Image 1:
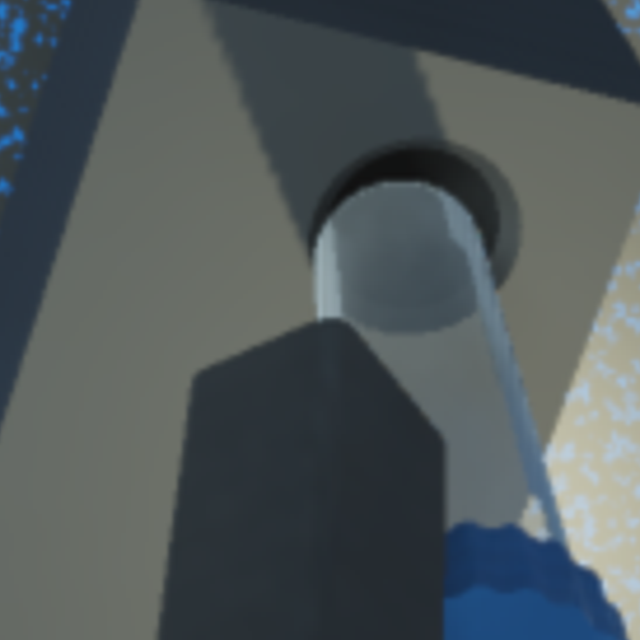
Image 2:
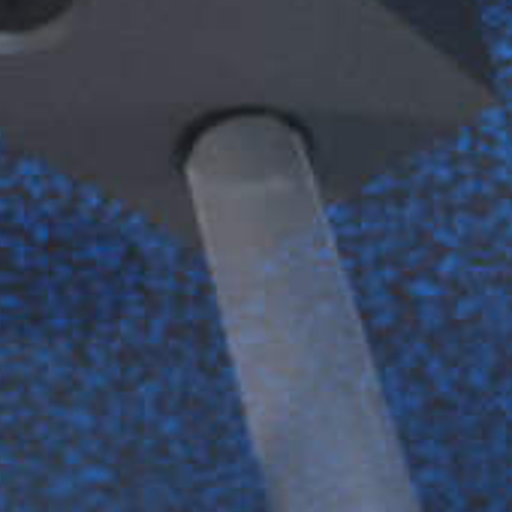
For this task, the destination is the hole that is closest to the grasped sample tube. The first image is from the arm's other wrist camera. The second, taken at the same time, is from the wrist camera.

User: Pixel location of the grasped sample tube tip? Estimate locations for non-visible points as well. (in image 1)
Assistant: (398, 258)
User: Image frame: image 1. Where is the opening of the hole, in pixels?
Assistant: (415, 237)
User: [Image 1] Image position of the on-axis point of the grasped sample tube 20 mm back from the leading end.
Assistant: (423, 395)
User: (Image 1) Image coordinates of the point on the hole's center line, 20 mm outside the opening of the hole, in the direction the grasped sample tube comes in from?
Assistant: (474, 414)
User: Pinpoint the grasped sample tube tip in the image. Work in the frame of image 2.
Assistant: (243, 151)
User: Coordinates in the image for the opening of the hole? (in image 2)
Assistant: (244, 154)
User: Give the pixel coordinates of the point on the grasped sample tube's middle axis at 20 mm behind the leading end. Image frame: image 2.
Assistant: (293, 328)
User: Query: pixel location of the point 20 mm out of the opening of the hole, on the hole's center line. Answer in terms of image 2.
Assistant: (255, 335)
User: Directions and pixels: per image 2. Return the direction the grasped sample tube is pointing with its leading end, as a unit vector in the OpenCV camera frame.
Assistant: [-0.27, -0.68, 0.69]
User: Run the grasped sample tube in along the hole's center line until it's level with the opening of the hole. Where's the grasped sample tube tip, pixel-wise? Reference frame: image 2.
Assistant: (242, 143)
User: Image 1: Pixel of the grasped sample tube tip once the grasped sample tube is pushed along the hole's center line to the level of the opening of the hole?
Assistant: (396, 251)
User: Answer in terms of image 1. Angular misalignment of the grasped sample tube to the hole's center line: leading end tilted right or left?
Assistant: Right
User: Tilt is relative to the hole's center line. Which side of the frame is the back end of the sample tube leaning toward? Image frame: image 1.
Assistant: Left
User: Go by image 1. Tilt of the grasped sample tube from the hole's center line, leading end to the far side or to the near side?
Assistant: Far side
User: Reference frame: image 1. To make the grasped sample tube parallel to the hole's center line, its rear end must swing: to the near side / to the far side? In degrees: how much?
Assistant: 9.0° to the far side
